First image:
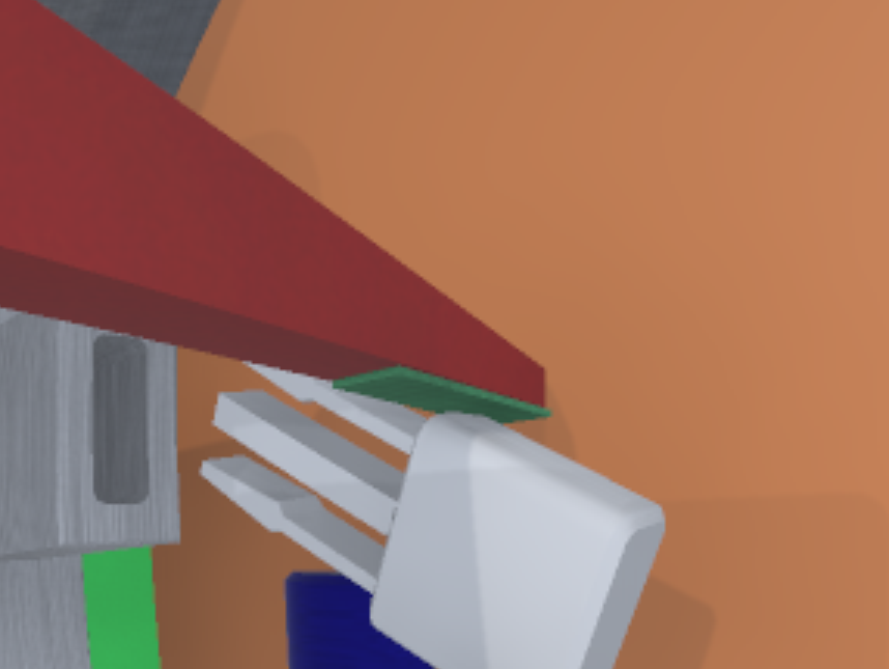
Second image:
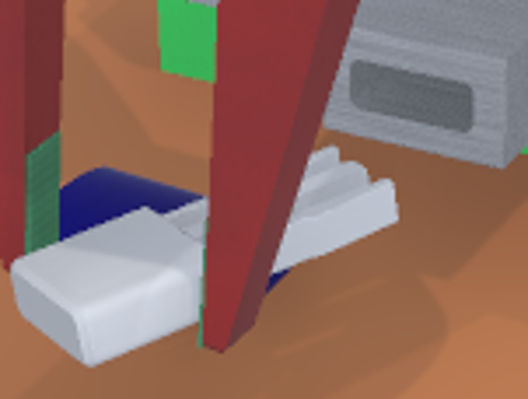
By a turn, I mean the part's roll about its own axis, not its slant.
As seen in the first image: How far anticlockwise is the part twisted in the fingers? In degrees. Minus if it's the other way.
14.1
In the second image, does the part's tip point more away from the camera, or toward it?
Away
